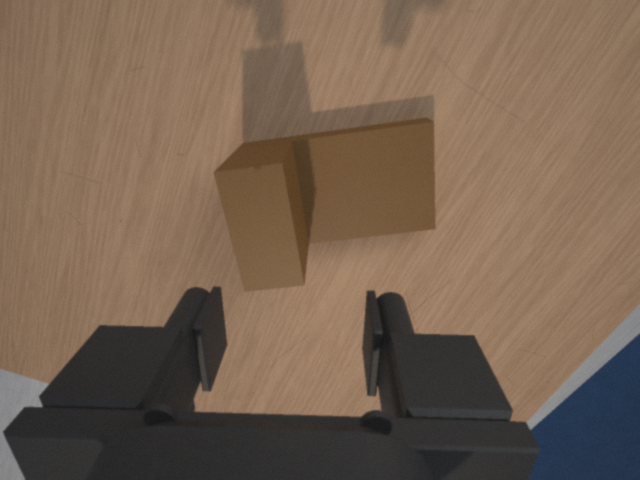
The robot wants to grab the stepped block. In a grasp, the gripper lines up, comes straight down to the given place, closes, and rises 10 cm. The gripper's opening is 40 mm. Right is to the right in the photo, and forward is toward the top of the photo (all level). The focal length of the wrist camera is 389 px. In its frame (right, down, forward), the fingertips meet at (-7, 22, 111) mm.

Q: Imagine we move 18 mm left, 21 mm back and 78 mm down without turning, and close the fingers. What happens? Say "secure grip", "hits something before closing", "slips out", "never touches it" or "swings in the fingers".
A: secure grip

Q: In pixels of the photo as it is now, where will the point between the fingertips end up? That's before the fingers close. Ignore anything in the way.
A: (272, 256)

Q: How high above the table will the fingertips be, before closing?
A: 29 mm
